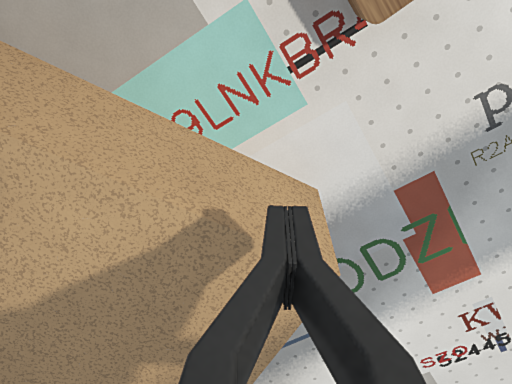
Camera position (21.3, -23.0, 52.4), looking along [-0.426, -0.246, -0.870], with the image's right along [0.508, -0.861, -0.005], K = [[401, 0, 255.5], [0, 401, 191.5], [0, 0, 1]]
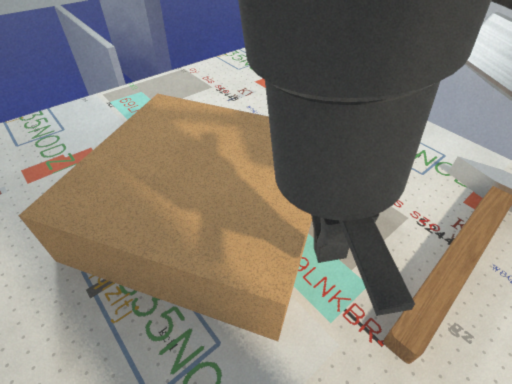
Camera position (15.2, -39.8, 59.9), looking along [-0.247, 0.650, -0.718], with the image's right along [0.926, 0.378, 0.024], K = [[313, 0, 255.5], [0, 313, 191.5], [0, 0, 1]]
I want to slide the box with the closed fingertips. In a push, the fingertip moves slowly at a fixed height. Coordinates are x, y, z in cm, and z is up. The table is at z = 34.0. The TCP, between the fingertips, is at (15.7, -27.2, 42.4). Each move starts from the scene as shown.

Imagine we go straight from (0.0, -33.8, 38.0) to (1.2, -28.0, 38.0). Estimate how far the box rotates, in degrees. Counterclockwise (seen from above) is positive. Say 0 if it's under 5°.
0

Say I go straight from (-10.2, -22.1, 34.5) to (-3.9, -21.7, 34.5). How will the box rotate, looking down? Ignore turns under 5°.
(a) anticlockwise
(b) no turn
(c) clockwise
b

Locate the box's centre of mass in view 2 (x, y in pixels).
(205, 191)

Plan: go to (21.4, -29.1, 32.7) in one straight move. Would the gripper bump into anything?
Yes.

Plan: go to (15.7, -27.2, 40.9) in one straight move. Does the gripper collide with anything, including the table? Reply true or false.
false

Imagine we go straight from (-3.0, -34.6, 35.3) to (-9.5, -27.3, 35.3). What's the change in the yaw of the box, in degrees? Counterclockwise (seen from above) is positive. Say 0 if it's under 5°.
-24

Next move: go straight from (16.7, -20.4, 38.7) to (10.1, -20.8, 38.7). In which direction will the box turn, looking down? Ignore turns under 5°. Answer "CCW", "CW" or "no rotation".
no rotation

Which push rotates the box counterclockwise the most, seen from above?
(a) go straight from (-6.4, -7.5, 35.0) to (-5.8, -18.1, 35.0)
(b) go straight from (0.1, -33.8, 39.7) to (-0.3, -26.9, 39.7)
(a)

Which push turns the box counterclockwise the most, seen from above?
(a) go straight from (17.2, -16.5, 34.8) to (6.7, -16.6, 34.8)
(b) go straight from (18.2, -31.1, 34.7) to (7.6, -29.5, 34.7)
(a)

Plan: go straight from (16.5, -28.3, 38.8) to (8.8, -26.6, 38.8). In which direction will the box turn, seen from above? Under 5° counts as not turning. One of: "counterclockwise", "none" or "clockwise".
clockwise

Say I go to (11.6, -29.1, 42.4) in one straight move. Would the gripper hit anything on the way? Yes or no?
No

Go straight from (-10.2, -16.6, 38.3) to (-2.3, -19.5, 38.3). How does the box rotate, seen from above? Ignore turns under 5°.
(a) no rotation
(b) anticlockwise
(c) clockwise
a

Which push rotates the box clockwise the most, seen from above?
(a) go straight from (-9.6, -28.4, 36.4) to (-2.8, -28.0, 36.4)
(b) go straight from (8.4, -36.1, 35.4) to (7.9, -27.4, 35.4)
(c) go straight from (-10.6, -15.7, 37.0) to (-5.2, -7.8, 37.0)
(c)
